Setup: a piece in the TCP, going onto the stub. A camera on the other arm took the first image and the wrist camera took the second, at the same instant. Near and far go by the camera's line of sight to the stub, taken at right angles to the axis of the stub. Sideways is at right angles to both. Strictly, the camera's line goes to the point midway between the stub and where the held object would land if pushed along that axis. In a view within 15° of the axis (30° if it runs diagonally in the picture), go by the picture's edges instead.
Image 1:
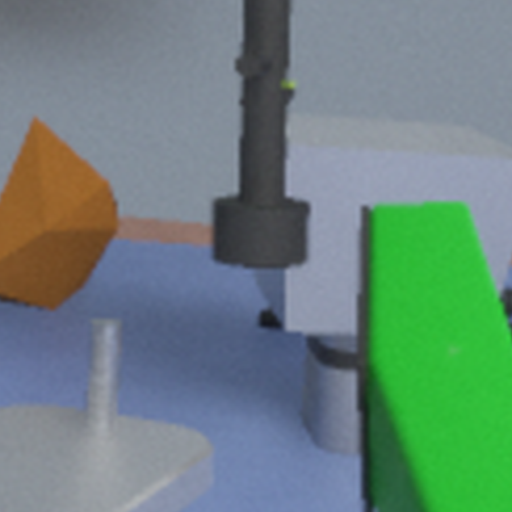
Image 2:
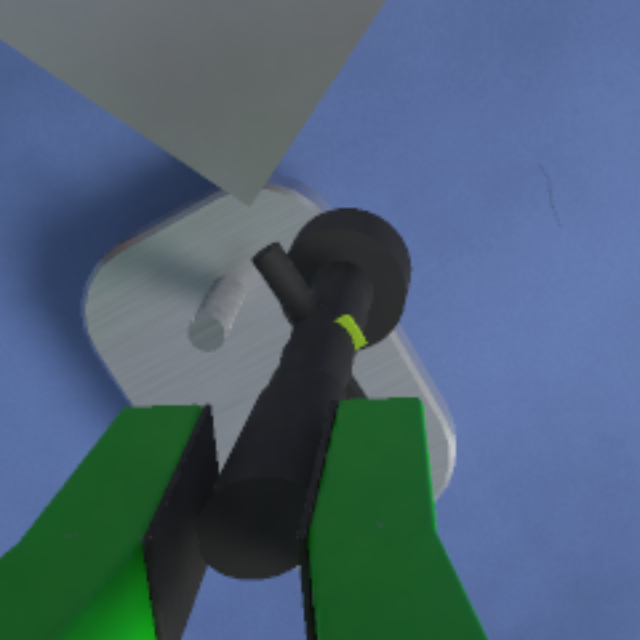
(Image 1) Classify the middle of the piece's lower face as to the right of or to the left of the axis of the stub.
right

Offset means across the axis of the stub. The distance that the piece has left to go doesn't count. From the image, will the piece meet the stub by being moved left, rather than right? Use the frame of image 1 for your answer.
Yes

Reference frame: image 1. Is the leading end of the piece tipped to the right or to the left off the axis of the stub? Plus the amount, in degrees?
right, 2°

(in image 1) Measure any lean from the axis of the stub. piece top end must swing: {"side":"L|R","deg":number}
{"side":"R","deg":2}

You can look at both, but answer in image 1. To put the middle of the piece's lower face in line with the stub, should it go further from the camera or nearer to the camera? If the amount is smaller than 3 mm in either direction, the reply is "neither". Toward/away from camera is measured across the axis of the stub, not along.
further

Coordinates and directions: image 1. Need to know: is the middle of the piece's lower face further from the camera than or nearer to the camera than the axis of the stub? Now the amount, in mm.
nearer, 7 mm
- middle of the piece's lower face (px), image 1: [259, 260]
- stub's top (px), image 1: [106, 322]
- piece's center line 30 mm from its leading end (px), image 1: [265, 74]
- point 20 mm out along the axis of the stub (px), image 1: [113, 203]
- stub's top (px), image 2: [206, 333]
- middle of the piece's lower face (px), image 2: [350, 267]
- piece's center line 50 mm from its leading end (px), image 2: [294, 425]
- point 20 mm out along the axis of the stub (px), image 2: [180, 384]
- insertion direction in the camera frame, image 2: [0.00, -0.41, 0.91]
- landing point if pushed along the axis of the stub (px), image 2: [358, 239]
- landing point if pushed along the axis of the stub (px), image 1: [253, 341]
